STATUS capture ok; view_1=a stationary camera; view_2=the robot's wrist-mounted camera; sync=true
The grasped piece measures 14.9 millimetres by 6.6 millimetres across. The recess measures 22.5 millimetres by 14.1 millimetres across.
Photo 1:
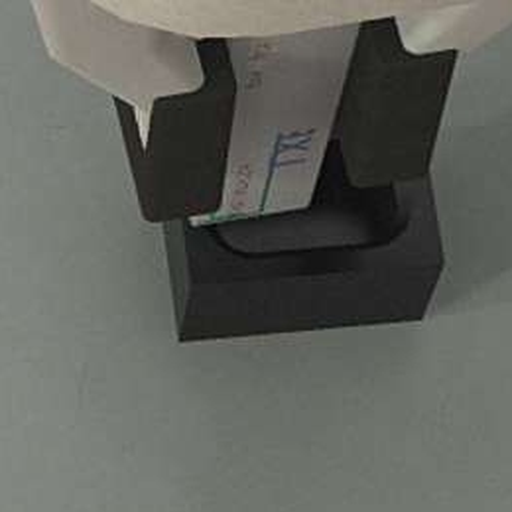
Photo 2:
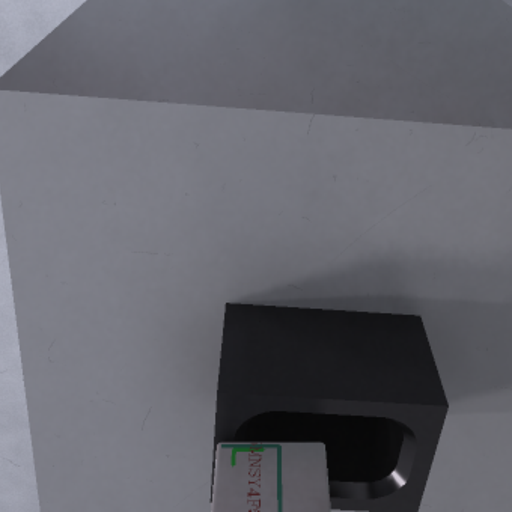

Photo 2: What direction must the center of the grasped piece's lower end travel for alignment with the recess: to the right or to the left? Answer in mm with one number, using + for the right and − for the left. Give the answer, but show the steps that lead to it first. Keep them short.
Tip at (271, 455), recess at (323, 457)
Gap along the axis ≈ 0.2 mm
Pushed straight in, it lands at (271, 454)
Its miss has a component of 52.3 px to the left
Scale that way ≈ 7.1 px/mm
Offset = 52.3 / 7.1 = 7.4 mm
So: 7.4
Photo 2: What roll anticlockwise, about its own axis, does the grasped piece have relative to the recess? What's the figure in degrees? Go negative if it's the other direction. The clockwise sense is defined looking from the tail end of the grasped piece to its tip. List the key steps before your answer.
Across its tip, its midline runs from (221, 455) to (320, 455)
Matched to the recess, that would run from (221, 452) to (319, 457)
So it's rolled about 5° anticlockwise
So: 5
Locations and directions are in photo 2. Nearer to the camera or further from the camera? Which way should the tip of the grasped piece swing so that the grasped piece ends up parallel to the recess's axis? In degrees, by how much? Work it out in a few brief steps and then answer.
If it were straight, the grasped piece would be seen about 52° from end-on
It's seen about 52° from end-on
Its tail end leans 52 - 52 = 0°
So: 0°
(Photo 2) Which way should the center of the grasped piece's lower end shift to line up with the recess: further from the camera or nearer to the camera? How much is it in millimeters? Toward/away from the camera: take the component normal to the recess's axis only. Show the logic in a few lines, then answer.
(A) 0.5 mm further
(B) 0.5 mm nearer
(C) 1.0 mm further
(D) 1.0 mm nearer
Photo 2: tip at (271, 455), recess at (323, 457)
Photo 1: tip at (244, 194), recess at (305, 189)
Let g be the gap along the axis, d the offset away from photo 2's camera, and s the offset to the right in photo 2
s ≈ -7.4 mm
In photo 2 it looks -0.7 mm out along the axis: 0.79 g + 0.61 d + 0.03 s = -0.7
In photo 1 it looks -2.4 mm out along the axis: 0.44 g - 0.78 d + 0.44 s = -2.4
Solving: g = 0.2 mm, d = -1.0 mm
So: C
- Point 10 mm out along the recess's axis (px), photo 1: (315, 153)
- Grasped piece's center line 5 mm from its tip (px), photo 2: (271, 488)
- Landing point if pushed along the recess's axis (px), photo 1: (244, 194)
